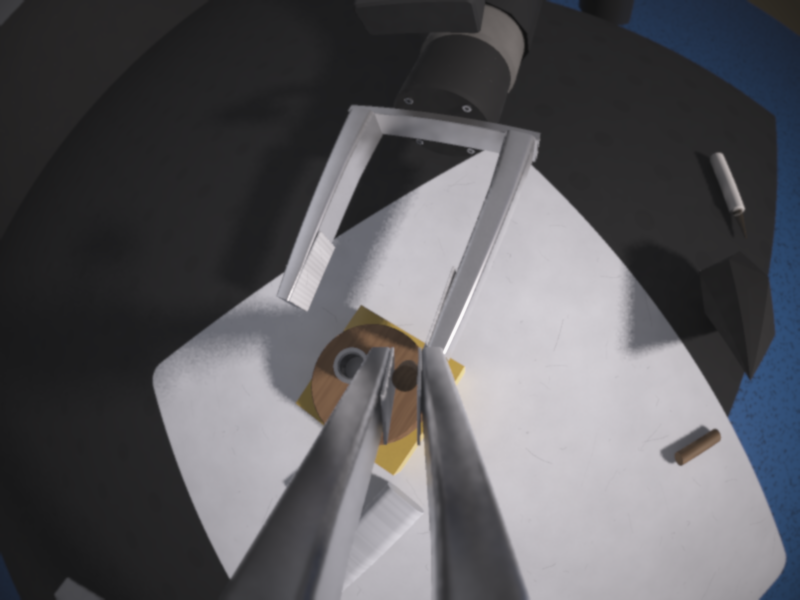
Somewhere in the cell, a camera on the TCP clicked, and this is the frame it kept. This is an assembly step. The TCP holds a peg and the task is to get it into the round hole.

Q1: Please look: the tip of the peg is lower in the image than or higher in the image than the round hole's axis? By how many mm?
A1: lower, 3.4 mm
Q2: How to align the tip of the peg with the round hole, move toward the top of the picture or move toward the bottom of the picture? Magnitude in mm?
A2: up, 3.4 mm
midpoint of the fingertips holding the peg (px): [406, 368]
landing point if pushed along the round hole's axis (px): [409, 370]
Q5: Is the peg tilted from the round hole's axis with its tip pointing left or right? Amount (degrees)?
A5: left, 6°
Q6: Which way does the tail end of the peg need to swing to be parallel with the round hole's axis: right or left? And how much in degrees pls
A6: left, 6°
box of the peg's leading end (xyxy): [398, 359, 419, 381]
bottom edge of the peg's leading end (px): [408, 381]
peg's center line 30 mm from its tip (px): [405, 377]
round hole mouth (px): [350, 365]
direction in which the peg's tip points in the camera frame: [0.08, 0.09, 0.99]
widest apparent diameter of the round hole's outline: 25 px
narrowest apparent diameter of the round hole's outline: 23 px
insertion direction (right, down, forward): [0.19, 0.33, 0.93]
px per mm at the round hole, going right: 1.9
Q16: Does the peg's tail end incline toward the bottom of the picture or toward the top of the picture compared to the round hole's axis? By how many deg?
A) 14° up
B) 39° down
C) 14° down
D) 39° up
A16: C
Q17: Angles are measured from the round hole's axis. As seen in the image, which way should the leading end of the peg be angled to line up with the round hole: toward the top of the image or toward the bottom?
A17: bottom
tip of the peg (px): [408, 370]
